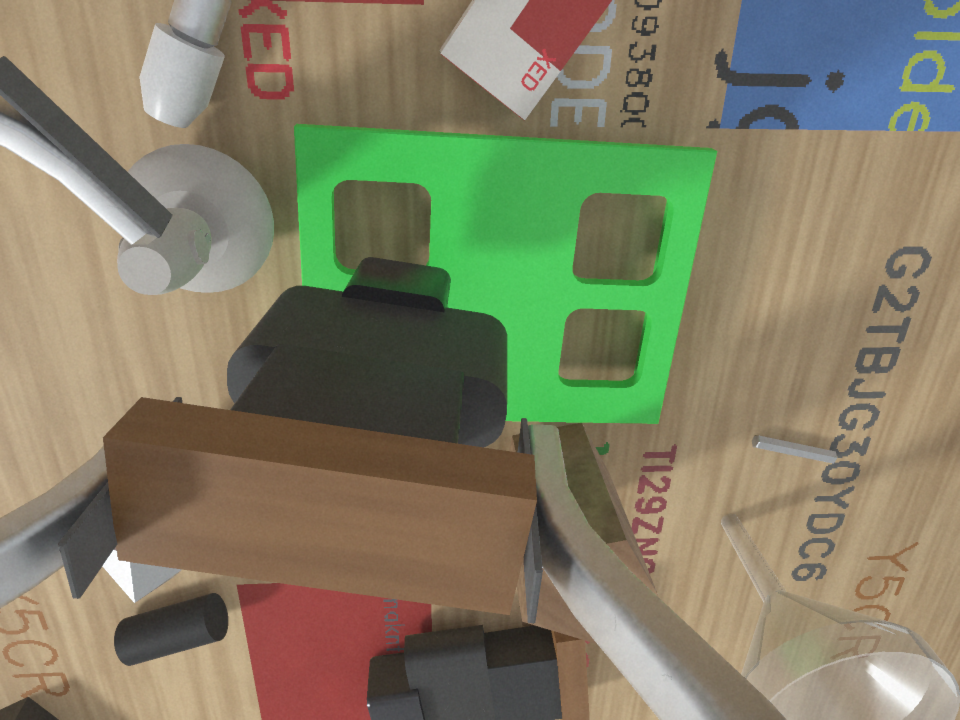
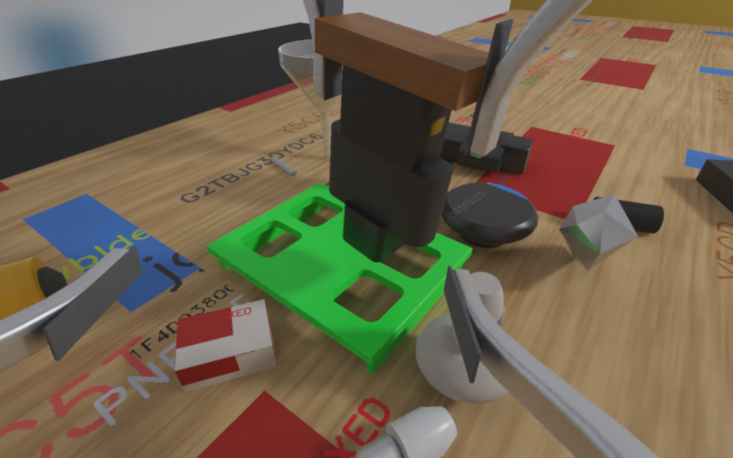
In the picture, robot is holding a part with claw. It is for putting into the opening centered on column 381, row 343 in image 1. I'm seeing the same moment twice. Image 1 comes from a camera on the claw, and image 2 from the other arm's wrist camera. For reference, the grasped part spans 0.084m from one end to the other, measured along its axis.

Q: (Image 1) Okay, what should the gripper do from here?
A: Tilt the part's tail end 6 degrees right, pivoting on its tip. Turn it 5 degrees counterclockwise, as seen from its tail end. Shift the part 4.4 mm left and 20.9 mm away from the camera. Then slide it straight in.
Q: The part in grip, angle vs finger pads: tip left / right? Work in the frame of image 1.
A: Right
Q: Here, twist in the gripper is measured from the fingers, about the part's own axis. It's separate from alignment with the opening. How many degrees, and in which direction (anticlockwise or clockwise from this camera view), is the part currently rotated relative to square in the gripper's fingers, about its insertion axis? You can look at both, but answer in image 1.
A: 5°, clockwise
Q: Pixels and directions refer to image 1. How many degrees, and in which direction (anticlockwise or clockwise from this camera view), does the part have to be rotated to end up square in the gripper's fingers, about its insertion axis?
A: 5°, anticlockwise
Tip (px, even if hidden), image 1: (402, 303)
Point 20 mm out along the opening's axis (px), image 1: (377, 376)
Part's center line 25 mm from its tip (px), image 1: (386, 347)
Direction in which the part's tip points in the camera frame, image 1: [0.04, -0.45, 0.89]
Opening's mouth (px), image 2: (409, 256)
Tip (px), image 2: (375, 240)
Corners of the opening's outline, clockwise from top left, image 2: (373, 258), (402, 234), (444, 253), (417, 281)
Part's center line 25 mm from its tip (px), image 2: (381, 194)
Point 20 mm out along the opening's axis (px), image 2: (412, 223)
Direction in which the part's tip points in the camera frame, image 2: [-0.09, 0.76, 0.64]
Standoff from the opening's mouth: 19.6 mm
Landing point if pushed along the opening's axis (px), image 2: (374, 272)
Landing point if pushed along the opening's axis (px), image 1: (404, 276)
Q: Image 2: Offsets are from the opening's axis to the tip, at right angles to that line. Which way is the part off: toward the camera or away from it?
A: Toward the camera, 13.7 mm.
